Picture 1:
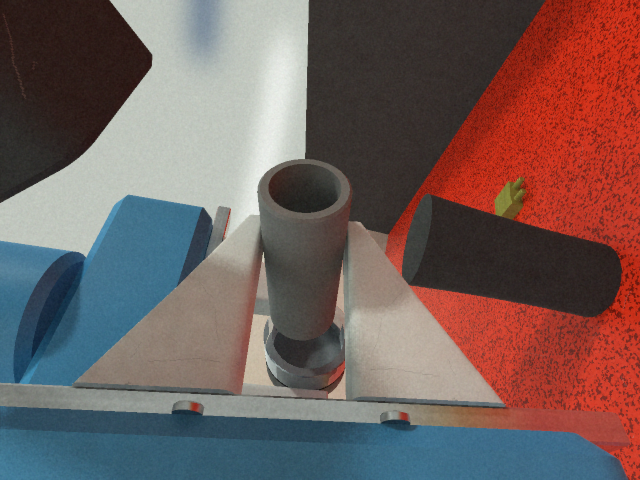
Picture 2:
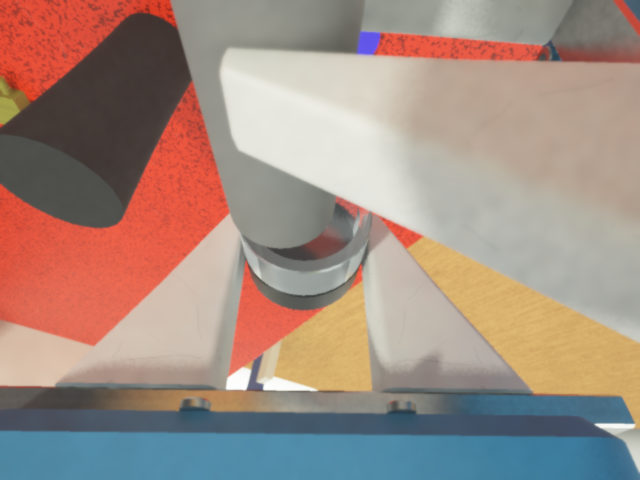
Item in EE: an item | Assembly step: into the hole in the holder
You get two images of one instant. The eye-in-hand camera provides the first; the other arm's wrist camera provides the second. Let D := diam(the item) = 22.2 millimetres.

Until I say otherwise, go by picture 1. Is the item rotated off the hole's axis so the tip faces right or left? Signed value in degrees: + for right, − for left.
1

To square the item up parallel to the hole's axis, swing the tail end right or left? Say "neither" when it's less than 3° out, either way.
neither

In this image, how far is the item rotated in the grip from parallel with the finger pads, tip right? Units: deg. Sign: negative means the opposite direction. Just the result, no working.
2

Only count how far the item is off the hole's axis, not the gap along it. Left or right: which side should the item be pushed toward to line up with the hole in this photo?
right

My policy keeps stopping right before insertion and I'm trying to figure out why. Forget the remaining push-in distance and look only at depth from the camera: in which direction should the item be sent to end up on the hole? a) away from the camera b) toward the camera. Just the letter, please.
b

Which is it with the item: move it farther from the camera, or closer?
Move it closer to the camera, 4.9 mm.
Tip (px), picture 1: [302, 310]
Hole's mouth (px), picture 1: [308, 333]
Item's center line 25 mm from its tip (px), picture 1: [303, 267]
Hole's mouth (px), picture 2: [305, 212]
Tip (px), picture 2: [282, 202]
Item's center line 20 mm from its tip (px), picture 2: [278, 132]
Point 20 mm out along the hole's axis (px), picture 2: [307, 150]
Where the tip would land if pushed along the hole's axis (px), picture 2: [283, 220]
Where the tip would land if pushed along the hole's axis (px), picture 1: [302, 320]
